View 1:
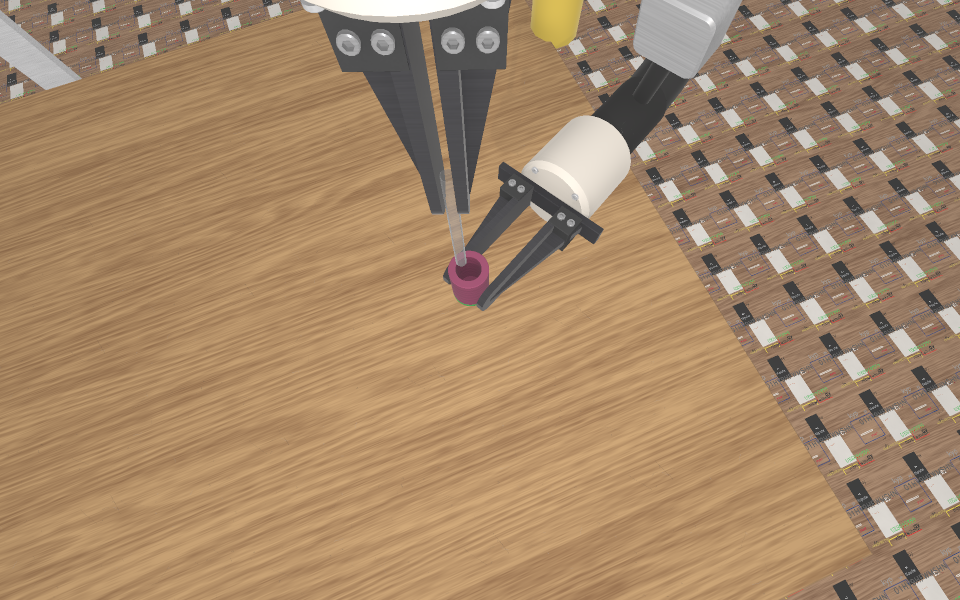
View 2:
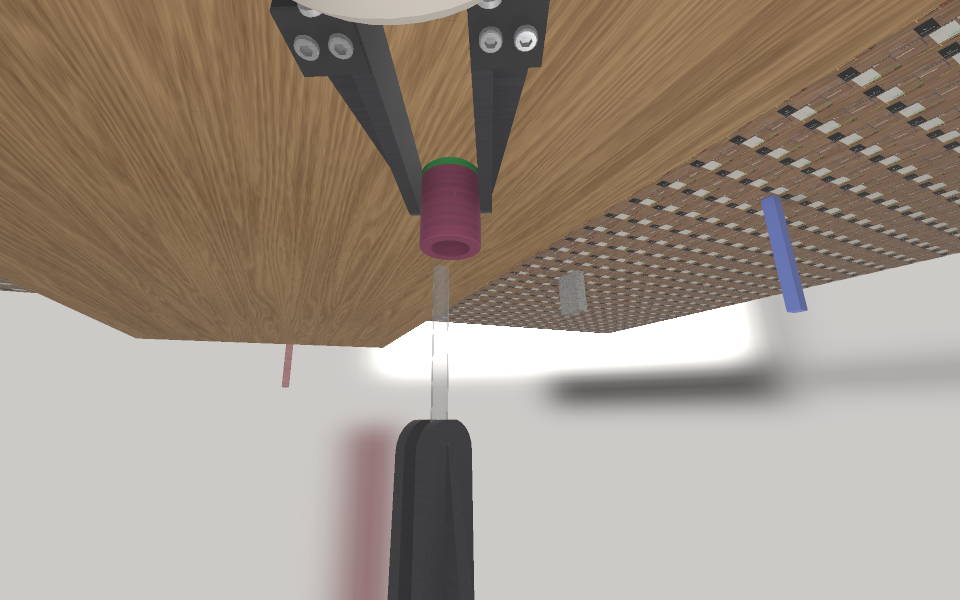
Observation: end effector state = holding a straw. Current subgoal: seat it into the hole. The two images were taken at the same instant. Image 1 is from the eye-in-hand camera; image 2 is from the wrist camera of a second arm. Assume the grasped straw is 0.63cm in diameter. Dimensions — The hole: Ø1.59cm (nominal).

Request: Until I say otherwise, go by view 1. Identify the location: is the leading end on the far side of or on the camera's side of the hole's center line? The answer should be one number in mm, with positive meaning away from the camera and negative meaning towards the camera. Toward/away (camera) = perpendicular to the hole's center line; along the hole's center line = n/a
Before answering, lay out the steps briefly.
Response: View 1: leading end at (461, 261), hole at (468, 268)
View 2: leading end at (441, 268), hole at (450, 248)
Let g be the gap along the axis, d the offset away from view 1's camera, and s the offset to the right in view 1
s ≈ -3.6 mm
In view 1 it looks 4.8 mm out along the axis: 0.41 g + 0.91 d + 0.02 s = 4.8
In view 2 it looks 7.8 mm out along the axis: 0.91 g - 0.23 d - 0.33 s = 7.8
Solving: g = 7.7 mm, d = 1.9 mm
Final answer: 1.9
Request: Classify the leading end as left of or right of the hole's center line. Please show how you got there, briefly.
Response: Leading end at (461, 261), hole at (468, 268)
Gap along the axis ≈ 7.7 mm
Pushed straight in, it lands at (462, 267)
Its miss has a component of 6.0 px left
Scale that way ≈ 1.66 px/mm
Offset = 6.0 / 1.66 = 3.6 mm
Final answer: Left
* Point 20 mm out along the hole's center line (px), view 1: (466, 254)
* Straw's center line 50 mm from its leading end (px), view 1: (453, 215)
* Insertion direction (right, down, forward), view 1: [0.02, 0.33, 0.94]
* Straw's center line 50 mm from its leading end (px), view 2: (439, 396)
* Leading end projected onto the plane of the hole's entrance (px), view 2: (441, 250)
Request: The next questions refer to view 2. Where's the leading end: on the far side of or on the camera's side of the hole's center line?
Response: Far side
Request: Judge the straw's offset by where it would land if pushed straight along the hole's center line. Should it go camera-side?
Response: Yes.
